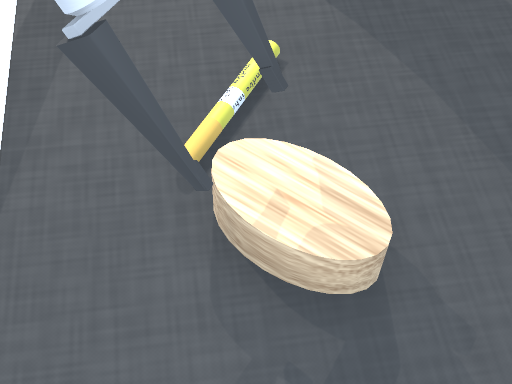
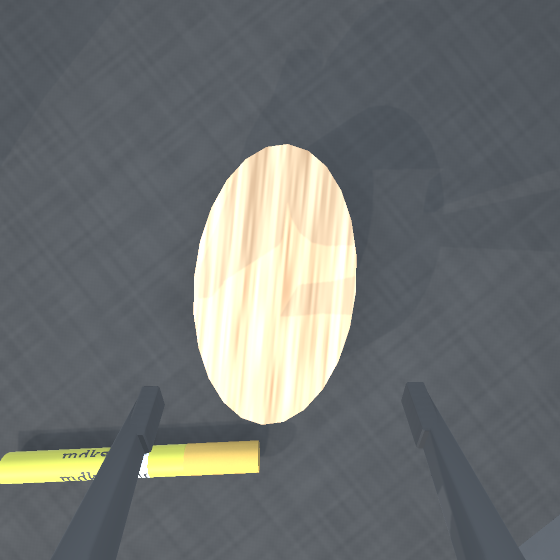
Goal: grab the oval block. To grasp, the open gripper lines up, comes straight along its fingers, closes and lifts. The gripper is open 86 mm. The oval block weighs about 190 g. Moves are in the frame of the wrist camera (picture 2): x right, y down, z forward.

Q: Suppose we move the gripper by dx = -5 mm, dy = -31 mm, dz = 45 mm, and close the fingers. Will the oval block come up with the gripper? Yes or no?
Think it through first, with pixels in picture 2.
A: Open fingertips: (181, 300) and (360, 297)
Their height above the table: 36 mm
Way in: clear.
The fingers overlap it by 11 mm from their tips.
Width at the pads: 74 mm
Once gripped, the pads press on it head-on.
Weight: about 190 g
Center of mass: (275, 283)
The pads can hold that.
Answer: Yes

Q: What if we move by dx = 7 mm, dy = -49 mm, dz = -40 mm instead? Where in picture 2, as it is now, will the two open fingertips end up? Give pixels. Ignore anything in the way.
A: (141, 248) and (486, 242)

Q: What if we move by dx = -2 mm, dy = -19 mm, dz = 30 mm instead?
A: (180, 329) and (376, 326)
